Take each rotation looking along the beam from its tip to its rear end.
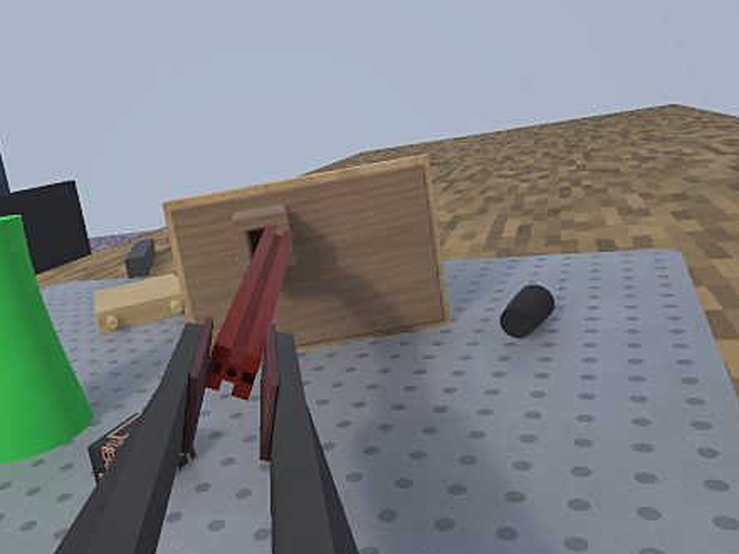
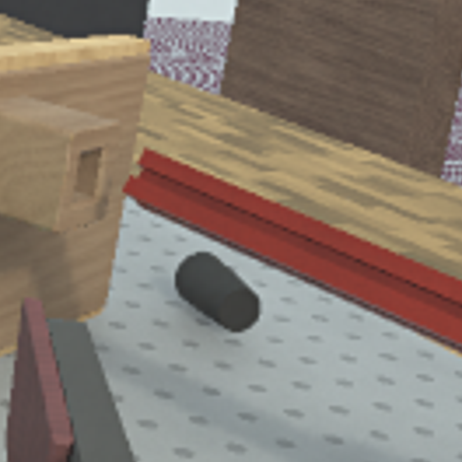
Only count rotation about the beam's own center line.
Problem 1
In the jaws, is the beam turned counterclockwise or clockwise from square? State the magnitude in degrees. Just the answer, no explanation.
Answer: 10 degrees counterclockwise
